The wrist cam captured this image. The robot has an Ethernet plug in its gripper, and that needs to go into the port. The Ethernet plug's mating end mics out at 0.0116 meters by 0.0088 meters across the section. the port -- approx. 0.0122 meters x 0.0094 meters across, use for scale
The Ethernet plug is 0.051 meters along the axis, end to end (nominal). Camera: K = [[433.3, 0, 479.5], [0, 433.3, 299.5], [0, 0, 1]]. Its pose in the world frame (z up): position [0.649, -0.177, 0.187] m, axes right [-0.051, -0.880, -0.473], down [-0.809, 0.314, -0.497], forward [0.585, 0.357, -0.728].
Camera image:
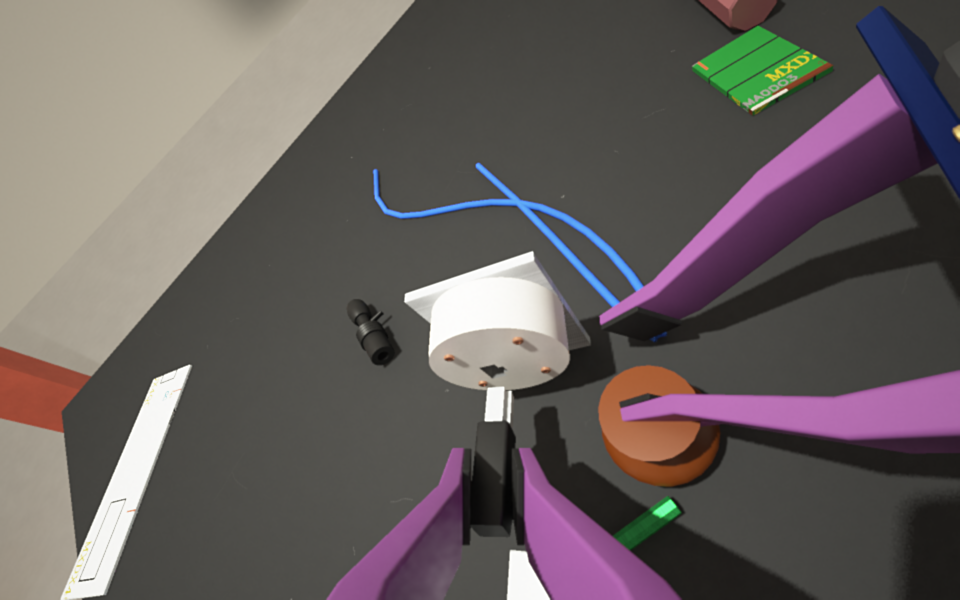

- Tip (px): (499,394)
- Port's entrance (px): (493,371)
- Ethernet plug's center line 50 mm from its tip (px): (490,528)
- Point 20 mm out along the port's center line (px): (494,418)
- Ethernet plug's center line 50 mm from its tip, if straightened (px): (503,533)
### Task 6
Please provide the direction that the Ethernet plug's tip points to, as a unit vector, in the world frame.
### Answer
[0.98, -0.07, -0.17]
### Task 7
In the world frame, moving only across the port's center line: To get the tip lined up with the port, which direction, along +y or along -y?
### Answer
+y
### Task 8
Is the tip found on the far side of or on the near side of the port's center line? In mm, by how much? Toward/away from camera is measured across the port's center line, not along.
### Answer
Far side, 1.1 mm
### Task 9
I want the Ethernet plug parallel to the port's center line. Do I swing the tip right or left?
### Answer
Left
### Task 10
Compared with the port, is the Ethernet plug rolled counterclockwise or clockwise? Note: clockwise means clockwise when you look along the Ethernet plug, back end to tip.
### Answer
Clockwise
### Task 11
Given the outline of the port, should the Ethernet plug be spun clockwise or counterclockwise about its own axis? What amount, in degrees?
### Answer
Counterclockwise, 12°
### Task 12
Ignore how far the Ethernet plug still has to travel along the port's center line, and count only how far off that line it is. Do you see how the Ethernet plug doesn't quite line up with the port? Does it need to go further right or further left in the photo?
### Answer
It needs to go further left.
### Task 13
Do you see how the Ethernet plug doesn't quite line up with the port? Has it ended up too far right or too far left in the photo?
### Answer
It's ended up too far right.
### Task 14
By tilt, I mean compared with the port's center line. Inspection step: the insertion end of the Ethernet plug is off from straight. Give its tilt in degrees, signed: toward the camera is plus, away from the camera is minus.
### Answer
-8°
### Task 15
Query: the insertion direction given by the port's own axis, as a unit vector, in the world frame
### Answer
[1.00, -0.06, 0.00]
